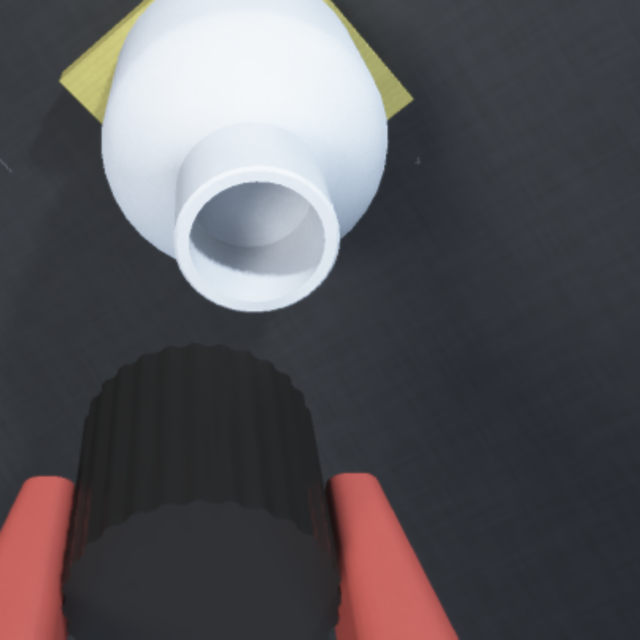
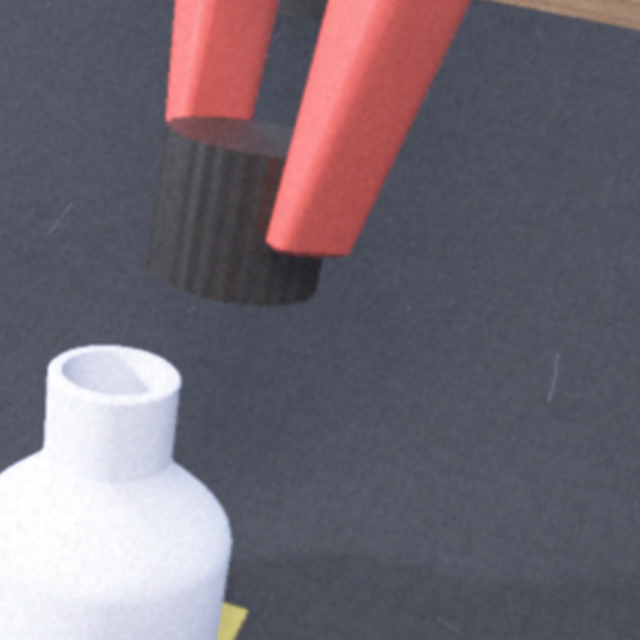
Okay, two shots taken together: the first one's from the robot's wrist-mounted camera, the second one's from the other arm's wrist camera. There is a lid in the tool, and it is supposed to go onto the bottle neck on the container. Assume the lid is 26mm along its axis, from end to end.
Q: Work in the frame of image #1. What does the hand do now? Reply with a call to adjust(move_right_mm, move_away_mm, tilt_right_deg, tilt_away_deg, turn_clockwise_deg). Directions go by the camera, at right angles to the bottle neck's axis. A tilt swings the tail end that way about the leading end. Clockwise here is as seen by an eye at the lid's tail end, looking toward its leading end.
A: adjust(10.6, -17.8, -1, -3, 0)
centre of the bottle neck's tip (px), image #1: x=257, y=243
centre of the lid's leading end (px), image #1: x=198, y=435
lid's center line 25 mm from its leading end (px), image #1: x=202, y=595
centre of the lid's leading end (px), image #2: x=231, y=276
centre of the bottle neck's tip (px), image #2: x=115, y=372
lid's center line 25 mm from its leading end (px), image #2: x=254, y=143
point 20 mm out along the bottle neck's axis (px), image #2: x=122, y=277
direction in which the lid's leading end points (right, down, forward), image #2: [-0.13, 0.87, 0.47]
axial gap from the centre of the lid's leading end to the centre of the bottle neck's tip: 22.2 mm
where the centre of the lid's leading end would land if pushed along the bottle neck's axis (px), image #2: x=217, y=381
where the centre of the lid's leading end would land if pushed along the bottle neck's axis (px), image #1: x=197, y=340
